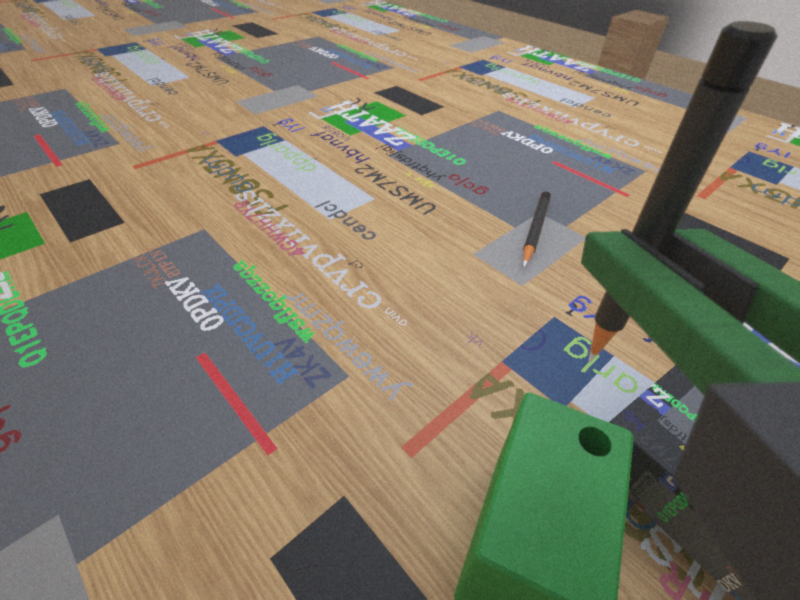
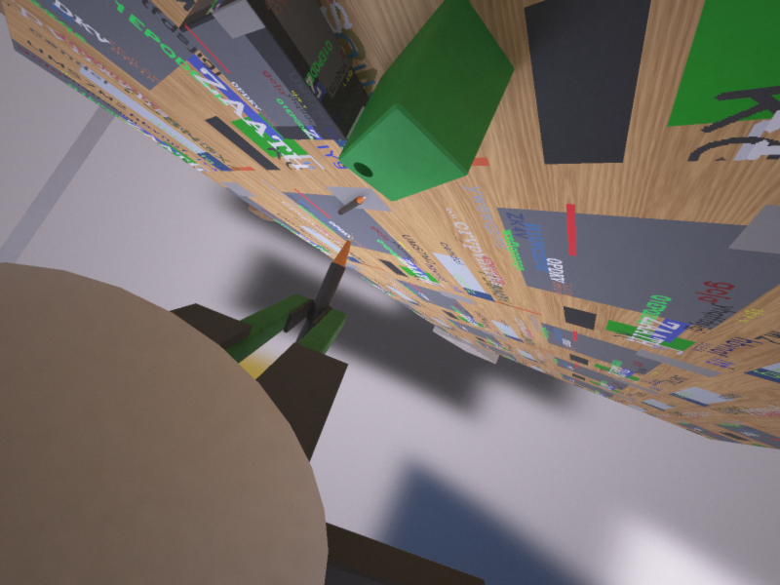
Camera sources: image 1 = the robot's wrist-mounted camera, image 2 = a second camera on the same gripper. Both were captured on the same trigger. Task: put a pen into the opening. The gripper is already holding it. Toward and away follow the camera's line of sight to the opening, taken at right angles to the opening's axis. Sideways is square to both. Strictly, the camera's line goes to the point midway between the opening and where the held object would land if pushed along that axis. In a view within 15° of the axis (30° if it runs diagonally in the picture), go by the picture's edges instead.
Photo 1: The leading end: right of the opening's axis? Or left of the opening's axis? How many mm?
15 mm left
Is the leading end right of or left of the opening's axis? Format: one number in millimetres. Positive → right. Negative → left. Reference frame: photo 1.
-15
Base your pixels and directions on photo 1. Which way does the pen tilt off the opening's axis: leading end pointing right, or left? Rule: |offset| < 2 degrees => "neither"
neither
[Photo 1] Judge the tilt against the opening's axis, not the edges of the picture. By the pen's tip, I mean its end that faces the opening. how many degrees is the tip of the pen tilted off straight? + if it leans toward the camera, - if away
-2°
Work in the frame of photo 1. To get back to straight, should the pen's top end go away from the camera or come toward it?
Away
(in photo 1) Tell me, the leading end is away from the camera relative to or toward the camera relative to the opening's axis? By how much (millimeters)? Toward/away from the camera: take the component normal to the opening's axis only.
4 mm away
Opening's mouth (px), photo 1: (594, 441)
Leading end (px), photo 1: (590, 361)
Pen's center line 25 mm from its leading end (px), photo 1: (613, 313)
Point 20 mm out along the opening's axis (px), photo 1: (614, 413)
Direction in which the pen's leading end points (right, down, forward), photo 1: [0.01, 0.71, 0.71]
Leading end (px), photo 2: (352, 233)
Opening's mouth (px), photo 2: (363, 170)
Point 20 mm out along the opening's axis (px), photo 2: (348, 199)
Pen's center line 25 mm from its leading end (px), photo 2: (336, 270)
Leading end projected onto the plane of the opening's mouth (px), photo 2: (375, 187)
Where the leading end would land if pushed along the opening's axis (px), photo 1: (563, 411)
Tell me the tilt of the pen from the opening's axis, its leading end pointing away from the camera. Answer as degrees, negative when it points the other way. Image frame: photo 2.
+1
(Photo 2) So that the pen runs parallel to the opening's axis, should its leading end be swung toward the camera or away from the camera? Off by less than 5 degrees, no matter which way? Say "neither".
neither
